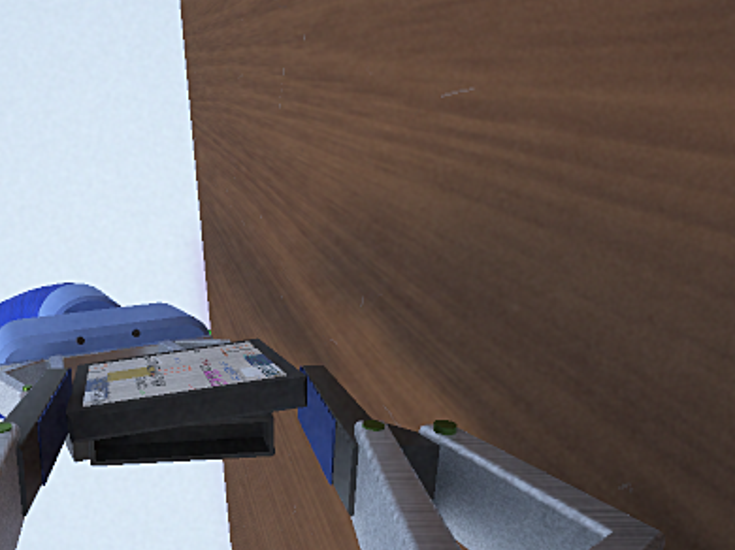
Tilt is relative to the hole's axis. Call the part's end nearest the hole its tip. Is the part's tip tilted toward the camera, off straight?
No.

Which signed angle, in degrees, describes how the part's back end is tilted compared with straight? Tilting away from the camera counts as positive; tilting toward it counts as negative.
-3°

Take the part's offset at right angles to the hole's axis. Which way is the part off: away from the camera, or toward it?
toward

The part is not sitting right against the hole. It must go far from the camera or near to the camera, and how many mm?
Far from the camera, by 38.2 mm.

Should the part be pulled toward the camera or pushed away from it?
pushed

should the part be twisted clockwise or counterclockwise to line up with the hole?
clockwise

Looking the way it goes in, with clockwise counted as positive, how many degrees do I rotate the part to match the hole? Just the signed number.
+4

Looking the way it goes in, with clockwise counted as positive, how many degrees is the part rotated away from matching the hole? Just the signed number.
-4

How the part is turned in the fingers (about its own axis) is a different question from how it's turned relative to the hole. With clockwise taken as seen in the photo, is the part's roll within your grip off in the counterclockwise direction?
Yes

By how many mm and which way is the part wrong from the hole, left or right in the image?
2.9 mm left

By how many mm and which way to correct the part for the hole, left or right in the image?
2.9 mm right

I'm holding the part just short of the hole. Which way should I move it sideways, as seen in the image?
Right.

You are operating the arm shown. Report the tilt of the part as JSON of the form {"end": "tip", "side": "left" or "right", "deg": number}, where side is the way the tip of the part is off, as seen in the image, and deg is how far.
{"end": "tip", "side": "left", "deg": 5}
